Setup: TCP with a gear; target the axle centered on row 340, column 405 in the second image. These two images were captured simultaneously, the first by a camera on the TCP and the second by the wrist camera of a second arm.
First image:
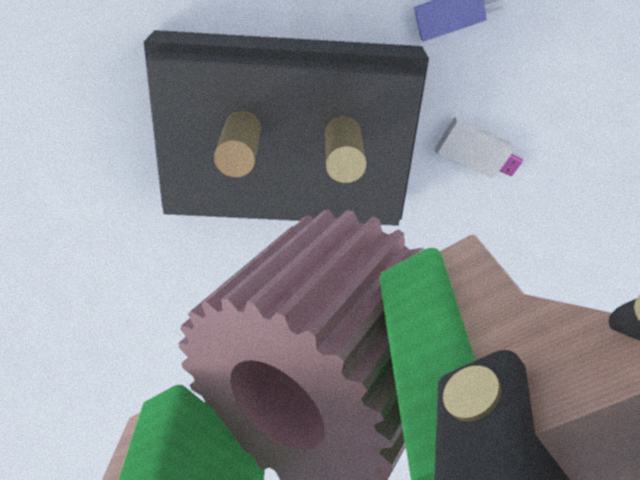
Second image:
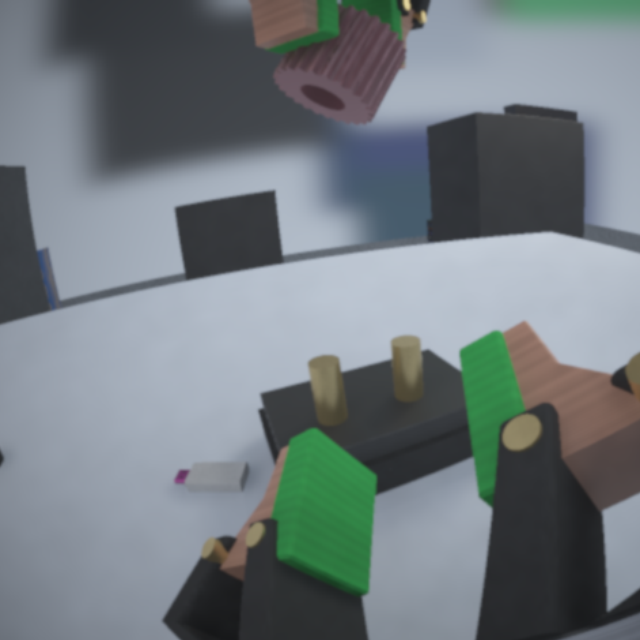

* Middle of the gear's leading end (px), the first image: (361, 303)
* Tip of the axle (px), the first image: (234, 159)
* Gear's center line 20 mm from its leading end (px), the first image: (287, 391)
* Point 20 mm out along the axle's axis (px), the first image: (225, 192)
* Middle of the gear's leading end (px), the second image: (322, 97)
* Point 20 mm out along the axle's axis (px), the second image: (402, 291)
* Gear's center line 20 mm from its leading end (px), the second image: (353, 43)
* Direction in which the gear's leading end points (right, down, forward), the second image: [-0.40, 0.92, 0.07]
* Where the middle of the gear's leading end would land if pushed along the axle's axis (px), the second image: (350, 381)
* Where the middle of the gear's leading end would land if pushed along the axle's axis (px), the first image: (340, 100)
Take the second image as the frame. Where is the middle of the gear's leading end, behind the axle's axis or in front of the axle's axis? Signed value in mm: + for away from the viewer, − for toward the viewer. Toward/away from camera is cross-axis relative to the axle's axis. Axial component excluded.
-29.1
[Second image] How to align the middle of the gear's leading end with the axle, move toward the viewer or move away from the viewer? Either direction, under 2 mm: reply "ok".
Away
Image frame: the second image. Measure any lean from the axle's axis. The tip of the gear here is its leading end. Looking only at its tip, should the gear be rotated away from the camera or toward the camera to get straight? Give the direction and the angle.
Away from the camera, 14°
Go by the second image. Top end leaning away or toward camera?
away
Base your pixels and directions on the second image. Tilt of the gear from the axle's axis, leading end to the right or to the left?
Left
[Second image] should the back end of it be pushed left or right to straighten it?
left
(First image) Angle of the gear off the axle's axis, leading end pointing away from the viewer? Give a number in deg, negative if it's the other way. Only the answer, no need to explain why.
-5
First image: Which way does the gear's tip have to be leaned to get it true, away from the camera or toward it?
Away
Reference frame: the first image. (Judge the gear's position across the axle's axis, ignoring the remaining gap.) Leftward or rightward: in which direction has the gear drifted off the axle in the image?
Rightward
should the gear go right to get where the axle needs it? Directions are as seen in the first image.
no
